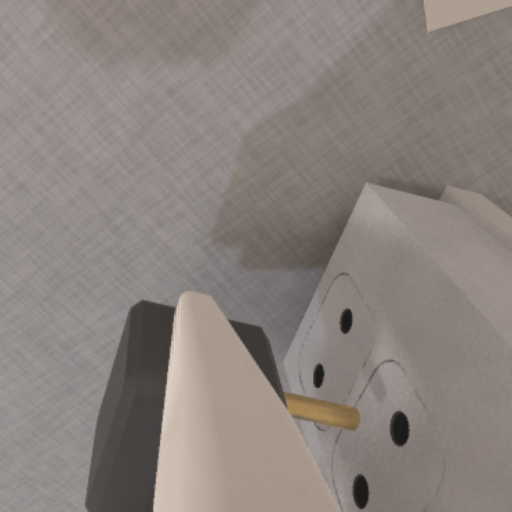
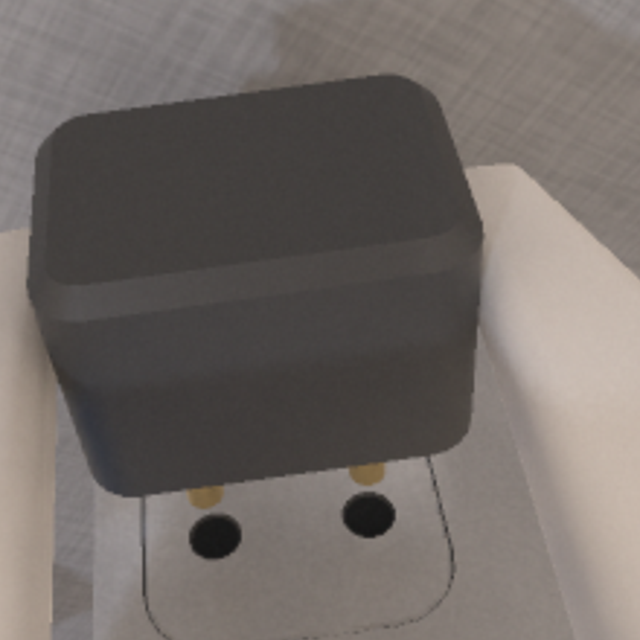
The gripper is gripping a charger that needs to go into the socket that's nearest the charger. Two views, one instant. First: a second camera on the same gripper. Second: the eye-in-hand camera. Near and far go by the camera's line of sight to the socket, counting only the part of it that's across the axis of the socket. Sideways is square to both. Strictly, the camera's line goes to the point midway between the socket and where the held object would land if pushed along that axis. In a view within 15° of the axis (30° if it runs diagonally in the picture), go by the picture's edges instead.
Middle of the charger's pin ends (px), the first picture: [337, 452]
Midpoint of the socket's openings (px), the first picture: [379, 461]
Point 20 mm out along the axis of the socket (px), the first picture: [286, 441]
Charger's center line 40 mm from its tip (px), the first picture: [147, 412]
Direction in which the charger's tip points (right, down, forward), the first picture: [0.97, 0.24, 0.07]
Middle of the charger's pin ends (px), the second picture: [286, 483]
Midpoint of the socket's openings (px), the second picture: [292, 525]
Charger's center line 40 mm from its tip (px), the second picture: [252, 237]
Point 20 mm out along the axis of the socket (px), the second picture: [278, 427]
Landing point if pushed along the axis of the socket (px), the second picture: [292, 526]
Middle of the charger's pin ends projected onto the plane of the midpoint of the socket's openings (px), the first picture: [379, 461]
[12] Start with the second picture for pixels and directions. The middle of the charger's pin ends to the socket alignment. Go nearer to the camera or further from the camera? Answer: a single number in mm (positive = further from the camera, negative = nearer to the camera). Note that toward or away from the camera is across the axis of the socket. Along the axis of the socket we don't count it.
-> 0
